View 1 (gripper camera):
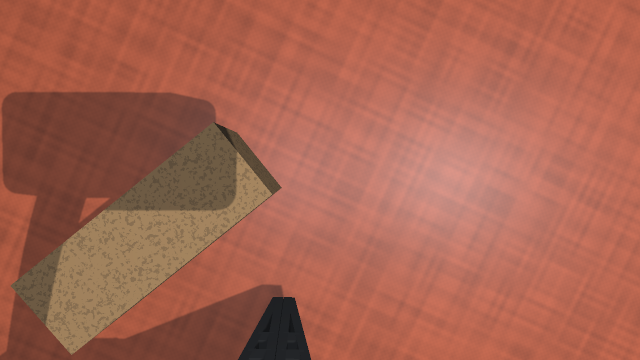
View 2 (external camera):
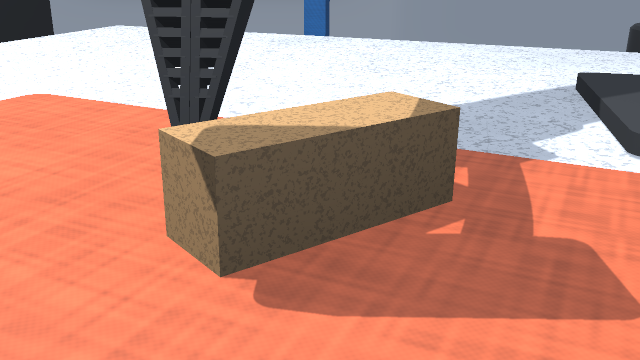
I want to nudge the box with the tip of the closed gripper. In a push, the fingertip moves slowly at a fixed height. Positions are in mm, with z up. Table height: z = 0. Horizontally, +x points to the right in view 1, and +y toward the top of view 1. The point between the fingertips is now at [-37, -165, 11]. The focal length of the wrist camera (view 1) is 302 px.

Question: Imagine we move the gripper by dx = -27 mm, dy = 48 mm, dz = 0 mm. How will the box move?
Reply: It slides, and turns counterclockwise by about 25° (seen from above).

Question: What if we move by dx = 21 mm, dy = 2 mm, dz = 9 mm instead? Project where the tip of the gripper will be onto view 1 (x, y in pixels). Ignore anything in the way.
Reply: [338, 311]

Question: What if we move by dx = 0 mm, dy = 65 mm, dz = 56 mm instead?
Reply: [256, 118]
